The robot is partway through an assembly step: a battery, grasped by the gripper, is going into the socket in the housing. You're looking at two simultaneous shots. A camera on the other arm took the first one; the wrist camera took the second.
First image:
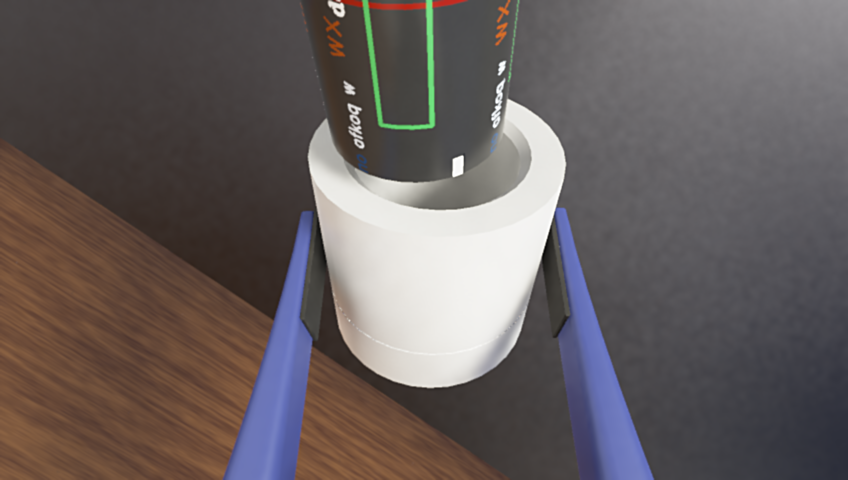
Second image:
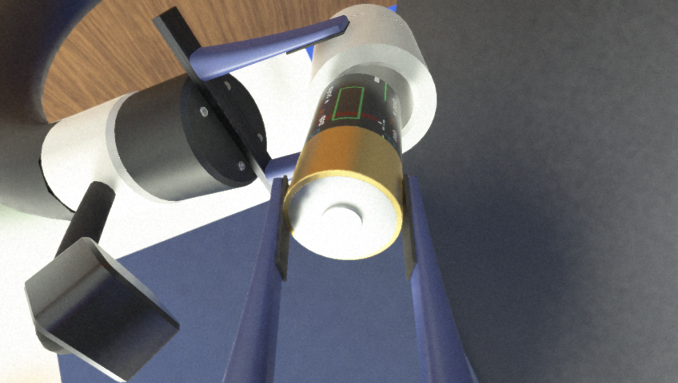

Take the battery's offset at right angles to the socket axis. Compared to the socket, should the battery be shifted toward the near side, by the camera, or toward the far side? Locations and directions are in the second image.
Toward the far side, 3 mm.
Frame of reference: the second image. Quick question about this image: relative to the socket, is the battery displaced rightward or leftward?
It's displaced leftward.
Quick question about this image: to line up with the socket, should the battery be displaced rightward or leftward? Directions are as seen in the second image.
It should be displaced rightward.
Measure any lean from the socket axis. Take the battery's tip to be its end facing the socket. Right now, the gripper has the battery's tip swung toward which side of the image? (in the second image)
Right
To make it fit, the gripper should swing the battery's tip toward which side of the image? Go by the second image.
Left
